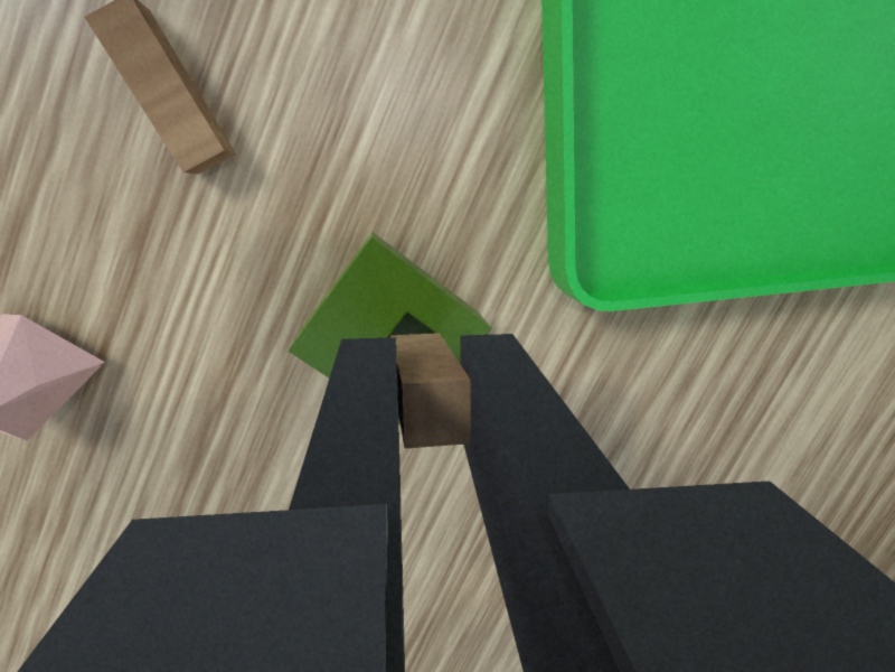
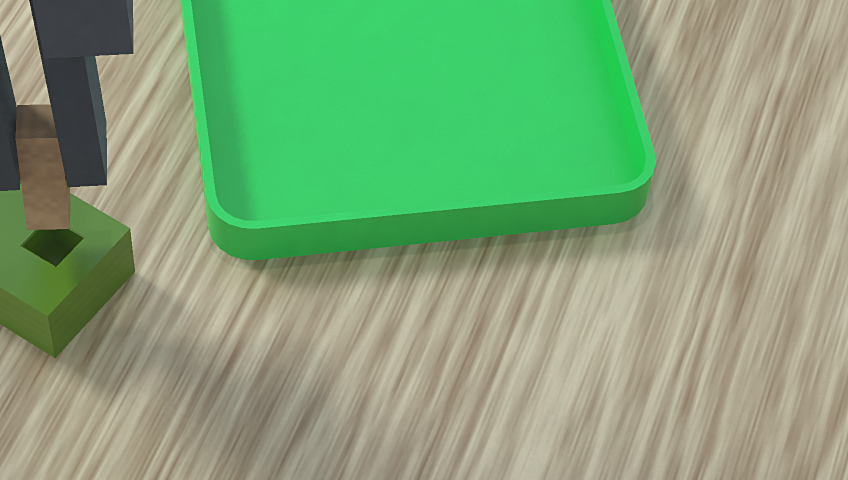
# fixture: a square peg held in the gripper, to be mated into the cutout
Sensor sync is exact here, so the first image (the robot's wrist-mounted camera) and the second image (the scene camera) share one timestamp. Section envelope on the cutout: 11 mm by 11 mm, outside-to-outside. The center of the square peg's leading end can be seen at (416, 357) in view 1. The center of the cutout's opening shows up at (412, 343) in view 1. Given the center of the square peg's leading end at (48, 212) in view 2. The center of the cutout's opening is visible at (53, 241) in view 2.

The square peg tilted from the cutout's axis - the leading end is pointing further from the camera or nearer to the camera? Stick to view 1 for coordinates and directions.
Further
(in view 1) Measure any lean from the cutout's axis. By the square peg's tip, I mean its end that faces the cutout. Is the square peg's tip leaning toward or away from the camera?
It's leaning away from the camera.
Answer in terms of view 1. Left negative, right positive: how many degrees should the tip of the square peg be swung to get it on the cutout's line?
2°
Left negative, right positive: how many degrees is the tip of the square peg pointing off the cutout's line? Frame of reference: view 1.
-2°
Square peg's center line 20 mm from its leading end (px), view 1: (426, 385)
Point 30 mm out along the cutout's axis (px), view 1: (421, 387)
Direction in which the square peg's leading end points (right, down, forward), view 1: [-0.15, -0.21, 0.96]
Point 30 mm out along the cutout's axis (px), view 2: (41, 169)
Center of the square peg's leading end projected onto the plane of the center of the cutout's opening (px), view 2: (53, 240)
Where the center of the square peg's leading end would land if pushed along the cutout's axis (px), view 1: (412, 343)
